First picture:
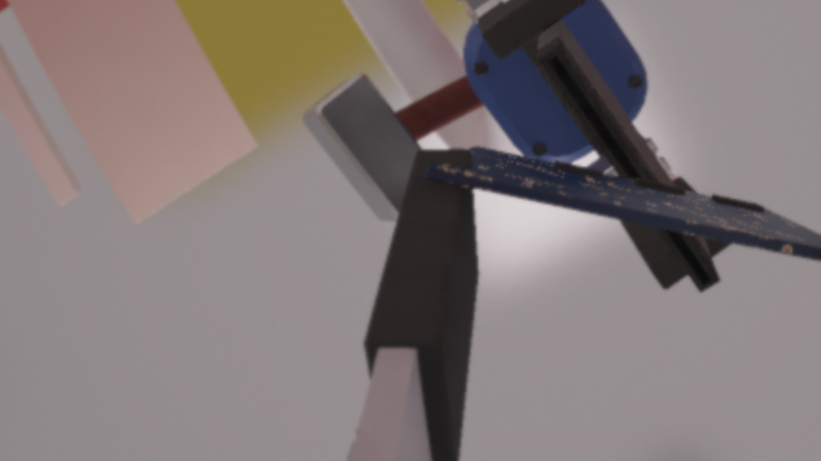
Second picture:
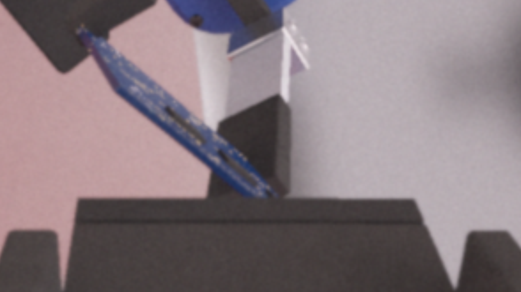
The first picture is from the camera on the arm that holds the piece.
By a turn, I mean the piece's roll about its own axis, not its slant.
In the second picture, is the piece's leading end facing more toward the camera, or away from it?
toward
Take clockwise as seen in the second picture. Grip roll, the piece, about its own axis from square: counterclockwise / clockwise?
counterclockwise
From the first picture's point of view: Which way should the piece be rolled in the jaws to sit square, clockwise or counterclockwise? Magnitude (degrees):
counterclockwise, 12.6°
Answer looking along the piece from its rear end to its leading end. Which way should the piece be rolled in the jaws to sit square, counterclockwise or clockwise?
counterclockwise
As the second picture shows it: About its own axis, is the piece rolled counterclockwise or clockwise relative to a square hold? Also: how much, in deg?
counterclockwise, 12.6°
